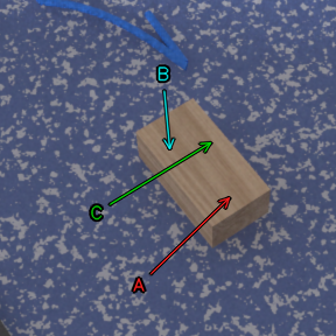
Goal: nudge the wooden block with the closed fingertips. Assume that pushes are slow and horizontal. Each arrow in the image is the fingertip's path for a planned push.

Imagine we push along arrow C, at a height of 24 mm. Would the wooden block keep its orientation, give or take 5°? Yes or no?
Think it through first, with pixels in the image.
The push goes from [109, 204] to [210, 142].
In the image, it goes mostly right.
The center of mass is at [202, 172]. Projected to the push's height, it's at [202, 165].
The push's line passes above the center of mass.
Pushing right, above the center of mass, turns it clockwise.
Answer: No
